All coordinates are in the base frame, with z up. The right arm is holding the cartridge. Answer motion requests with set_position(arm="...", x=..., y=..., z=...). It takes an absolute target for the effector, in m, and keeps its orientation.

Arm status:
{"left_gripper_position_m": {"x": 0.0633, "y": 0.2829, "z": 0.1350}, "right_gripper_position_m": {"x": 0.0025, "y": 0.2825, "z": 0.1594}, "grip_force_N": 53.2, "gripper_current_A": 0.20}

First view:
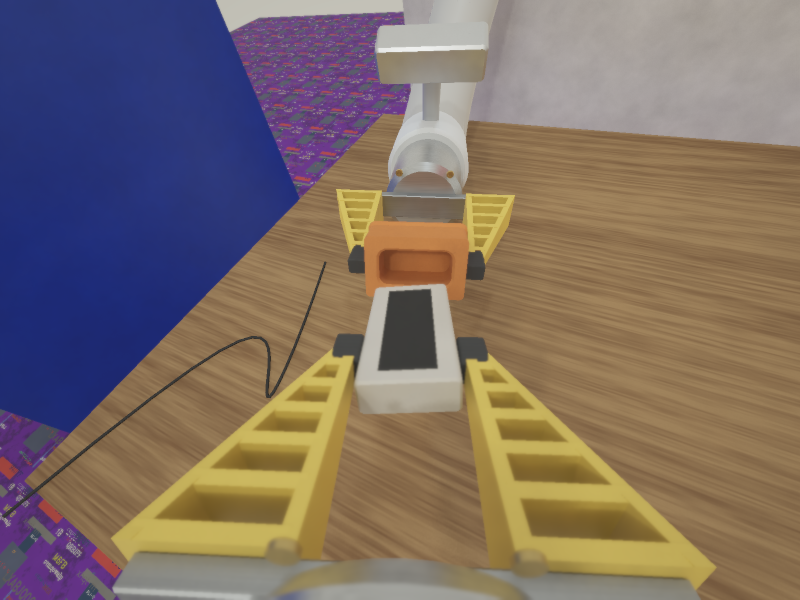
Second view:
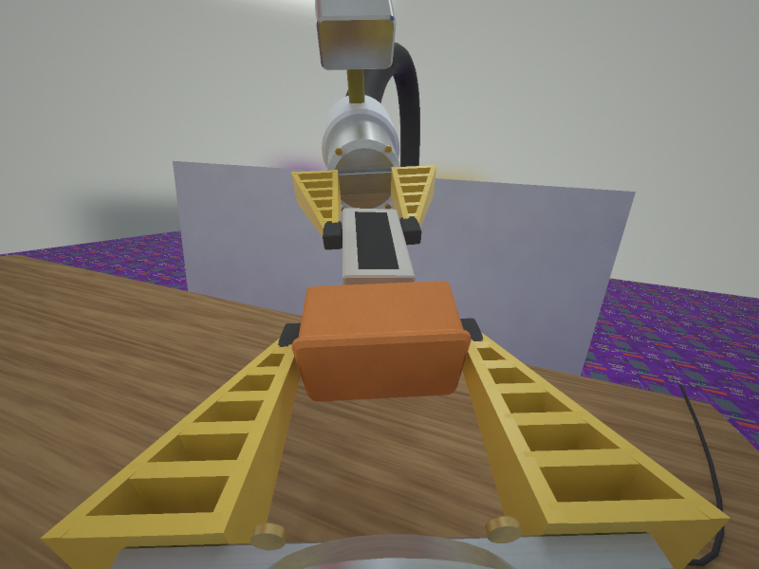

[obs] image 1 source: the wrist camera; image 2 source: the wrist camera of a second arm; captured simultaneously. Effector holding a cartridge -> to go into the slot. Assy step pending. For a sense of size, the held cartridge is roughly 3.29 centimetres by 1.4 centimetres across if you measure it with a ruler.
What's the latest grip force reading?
53.2 N
